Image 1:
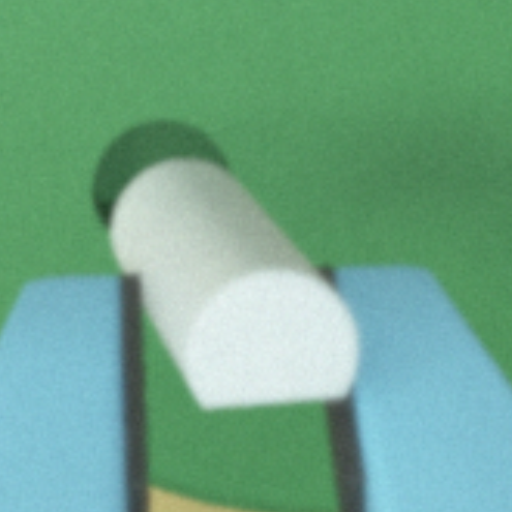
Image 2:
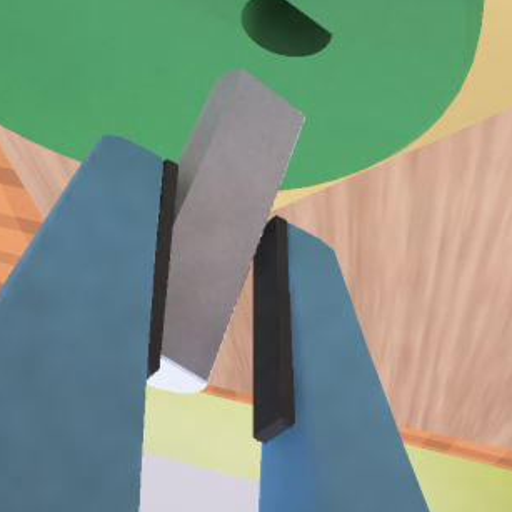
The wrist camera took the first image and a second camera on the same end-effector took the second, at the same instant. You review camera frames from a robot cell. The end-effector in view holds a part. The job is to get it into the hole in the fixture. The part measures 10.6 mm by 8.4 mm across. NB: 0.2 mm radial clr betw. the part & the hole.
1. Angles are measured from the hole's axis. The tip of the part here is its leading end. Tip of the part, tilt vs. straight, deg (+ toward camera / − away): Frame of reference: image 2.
-3°
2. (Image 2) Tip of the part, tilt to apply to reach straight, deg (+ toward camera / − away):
3°
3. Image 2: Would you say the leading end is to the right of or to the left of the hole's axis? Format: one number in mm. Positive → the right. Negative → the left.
-0.5
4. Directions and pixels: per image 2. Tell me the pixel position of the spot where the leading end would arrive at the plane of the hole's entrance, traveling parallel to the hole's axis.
(282, 21)
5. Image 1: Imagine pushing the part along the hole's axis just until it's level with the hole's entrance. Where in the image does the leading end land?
(171, 191)
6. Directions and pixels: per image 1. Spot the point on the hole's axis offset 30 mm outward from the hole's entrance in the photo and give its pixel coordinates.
(192, 291)
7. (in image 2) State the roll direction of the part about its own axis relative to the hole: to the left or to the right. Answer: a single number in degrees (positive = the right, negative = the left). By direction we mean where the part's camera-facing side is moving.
-2
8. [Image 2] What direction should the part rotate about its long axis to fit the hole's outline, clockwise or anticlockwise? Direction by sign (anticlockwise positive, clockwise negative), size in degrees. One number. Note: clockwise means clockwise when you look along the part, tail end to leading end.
-2
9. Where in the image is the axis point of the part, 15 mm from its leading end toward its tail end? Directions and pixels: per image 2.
(213, 211)
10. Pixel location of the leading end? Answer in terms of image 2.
(259, 102)
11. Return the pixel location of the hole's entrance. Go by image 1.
(162, 188)
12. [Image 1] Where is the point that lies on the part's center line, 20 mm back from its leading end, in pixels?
(236, 303)
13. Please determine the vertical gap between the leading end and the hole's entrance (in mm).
12.2
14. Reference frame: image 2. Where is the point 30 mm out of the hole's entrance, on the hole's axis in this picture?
(222, 247)
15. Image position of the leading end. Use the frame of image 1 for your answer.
(182, 228)
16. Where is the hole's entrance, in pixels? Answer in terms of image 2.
(286, 25)
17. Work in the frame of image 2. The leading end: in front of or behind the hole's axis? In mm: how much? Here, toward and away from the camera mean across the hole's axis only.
0.5 mm in front
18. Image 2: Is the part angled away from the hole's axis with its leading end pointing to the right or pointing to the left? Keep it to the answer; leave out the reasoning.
right
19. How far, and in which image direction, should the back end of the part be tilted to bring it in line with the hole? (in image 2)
5° to the right
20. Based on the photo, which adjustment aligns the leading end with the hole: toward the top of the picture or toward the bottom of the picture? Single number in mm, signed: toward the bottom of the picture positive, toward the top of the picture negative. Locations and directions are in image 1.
-0.2
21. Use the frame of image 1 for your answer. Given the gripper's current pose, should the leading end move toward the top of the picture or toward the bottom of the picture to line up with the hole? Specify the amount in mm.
0.2 mm up
